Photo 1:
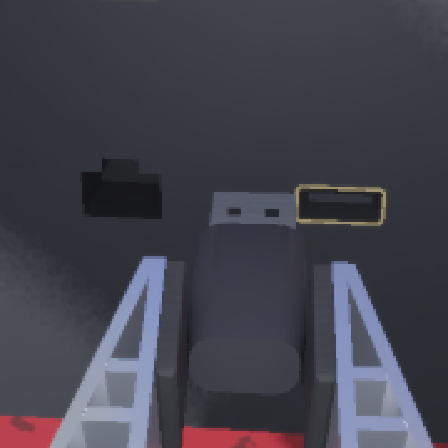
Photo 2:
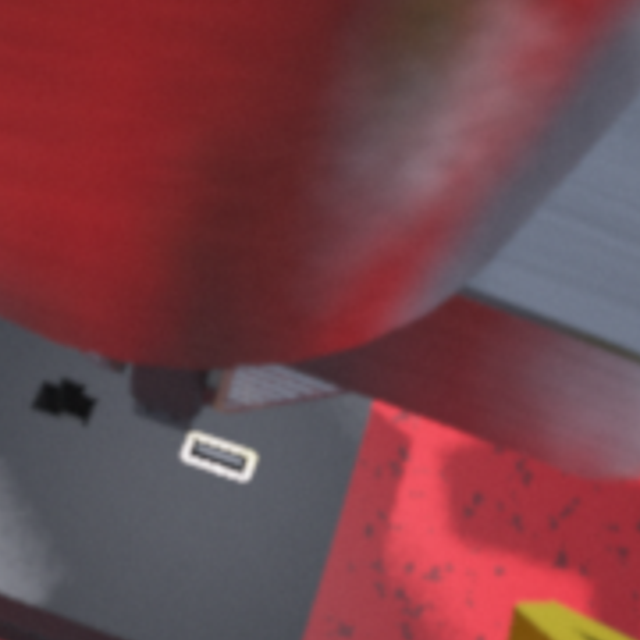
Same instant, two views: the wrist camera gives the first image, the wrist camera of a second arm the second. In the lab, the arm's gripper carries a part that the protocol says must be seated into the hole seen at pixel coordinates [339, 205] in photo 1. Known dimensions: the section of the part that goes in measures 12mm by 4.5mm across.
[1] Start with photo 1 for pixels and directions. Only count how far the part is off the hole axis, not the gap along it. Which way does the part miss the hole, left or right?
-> left

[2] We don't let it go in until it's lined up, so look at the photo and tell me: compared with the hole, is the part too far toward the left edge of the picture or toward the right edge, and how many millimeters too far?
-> Toward the left edge, 12.7 mm

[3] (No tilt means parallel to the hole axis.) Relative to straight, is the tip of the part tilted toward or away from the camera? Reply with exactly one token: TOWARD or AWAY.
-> TOWARD

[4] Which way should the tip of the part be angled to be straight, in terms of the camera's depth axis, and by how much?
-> Away from the camera, 9°

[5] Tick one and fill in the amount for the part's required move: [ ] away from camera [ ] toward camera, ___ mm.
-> Away from camera, 1.9 mm

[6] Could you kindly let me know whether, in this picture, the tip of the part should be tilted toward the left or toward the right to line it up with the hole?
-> The tip should be tilted toward the right.

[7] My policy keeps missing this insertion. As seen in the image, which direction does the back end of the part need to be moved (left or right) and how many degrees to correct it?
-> Left, 2 degrees

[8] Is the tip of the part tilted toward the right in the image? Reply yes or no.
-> no
